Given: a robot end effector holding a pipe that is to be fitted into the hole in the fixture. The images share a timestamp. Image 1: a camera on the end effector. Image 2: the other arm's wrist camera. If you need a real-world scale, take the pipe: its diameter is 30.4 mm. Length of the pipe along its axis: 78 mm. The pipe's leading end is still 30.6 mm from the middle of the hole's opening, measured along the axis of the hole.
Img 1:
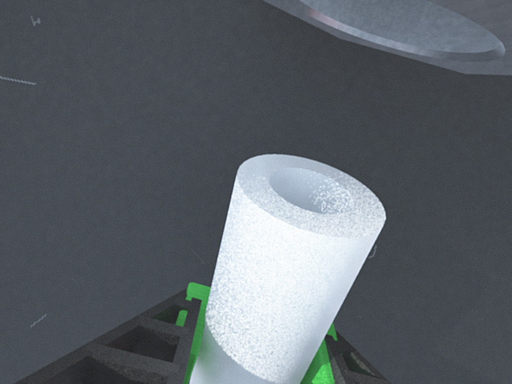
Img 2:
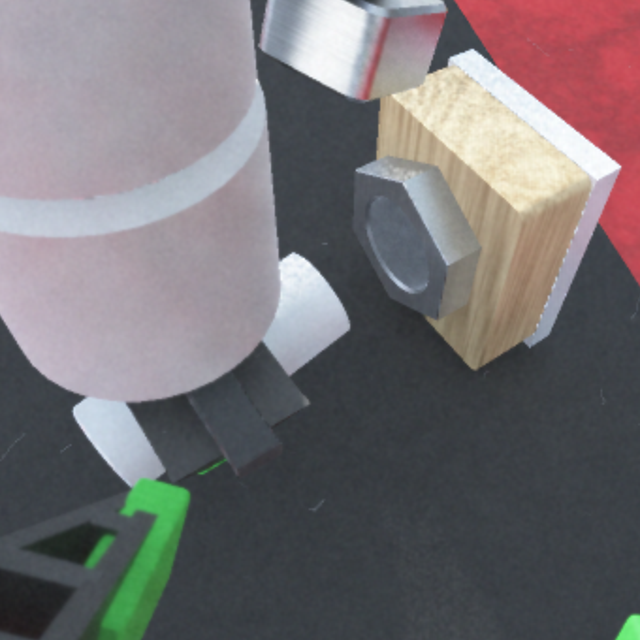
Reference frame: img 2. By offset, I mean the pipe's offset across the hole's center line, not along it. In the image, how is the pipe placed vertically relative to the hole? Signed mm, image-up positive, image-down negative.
-2.5 mm
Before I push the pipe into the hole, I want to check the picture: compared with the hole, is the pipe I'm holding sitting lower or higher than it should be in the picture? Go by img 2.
lower
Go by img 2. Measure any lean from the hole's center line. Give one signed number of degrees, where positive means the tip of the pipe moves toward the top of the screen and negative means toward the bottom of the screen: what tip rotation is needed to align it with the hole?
-9
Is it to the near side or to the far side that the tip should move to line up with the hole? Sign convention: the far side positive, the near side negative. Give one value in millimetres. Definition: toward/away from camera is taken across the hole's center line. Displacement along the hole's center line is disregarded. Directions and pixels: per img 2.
-2.4
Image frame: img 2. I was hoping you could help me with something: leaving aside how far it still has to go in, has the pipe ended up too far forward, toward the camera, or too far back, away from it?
back
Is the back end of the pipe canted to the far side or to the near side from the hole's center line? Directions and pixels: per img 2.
far side
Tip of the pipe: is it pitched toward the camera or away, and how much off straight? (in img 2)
Toward, 5°
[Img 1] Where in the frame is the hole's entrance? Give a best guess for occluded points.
x=381, y=24
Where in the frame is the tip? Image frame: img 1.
x=311, y=188
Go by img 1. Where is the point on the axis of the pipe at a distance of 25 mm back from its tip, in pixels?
x=278, y=277
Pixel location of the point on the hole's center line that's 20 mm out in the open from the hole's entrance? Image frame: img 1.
x=331, y=141
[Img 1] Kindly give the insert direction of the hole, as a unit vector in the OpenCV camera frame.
[0.31, -0.89, -0.34]
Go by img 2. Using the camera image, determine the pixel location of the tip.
x=319, y=292
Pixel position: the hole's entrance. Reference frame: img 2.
x=395, y=245
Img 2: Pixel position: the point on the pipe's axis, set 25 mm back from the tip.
x=255, y=339
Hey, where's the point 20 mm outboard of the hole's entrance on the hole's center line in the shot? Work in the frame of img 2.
x=345, y=270
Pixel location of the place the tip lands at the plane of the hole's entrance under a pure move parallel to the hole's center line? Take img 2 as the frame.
x=396, y=253
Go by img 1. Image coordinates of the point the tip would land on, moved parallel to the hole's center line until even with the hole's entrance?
x=378, y=28
